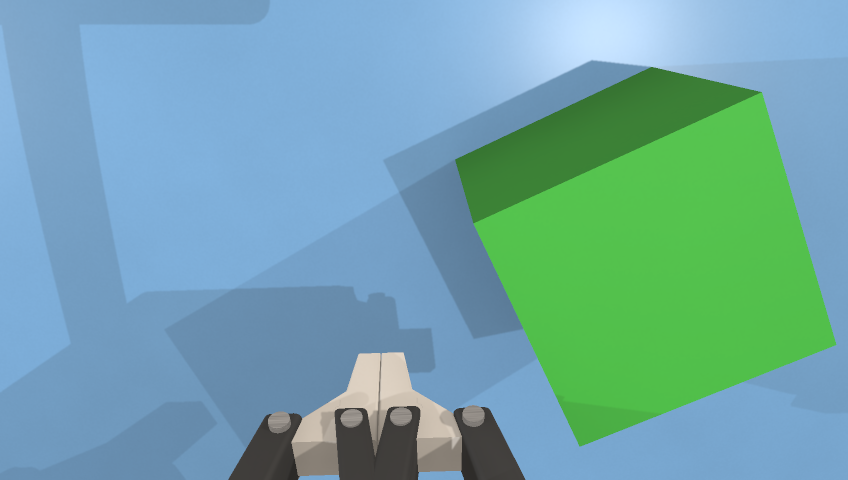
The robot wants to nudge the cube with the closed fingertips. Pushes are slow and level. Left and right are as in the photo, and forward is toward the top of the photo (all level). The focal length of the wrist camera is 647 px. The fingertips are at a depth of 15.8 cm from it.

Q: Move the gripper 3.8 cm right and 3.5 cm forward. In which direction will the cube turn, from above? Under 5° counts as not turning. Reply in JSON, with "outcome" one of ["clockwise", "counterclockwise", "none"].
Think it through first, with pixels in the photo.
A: The push goes from (382, 369) to (548, 234).
In the photo, it goes mostly right.
The center of mass is at (619, 239). Projected to the push's height, it's at (636, 258).
The push's line passes above the center of mass.
Pushing right, above the center of mass, turns it clockwise.
Answer: {"outcome": "clockwise"}
